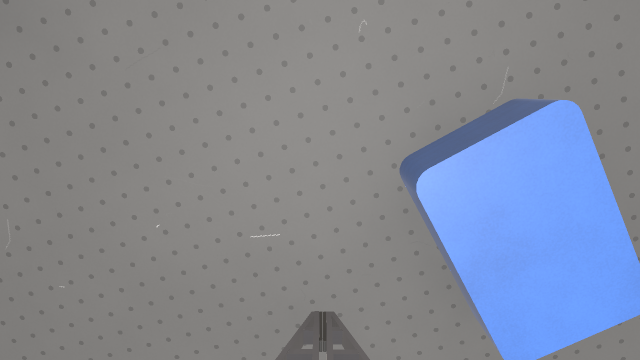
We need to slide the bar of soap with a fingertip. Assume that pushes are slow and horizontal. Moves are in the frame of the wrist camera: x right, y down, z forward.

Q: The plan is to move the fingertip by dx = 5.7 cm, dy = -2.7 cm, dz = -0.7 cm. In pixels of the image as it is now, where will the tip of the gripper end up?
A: (481, 250)

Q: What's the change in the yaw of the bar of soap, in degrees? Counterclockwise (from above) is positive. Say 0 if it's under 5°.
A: 0
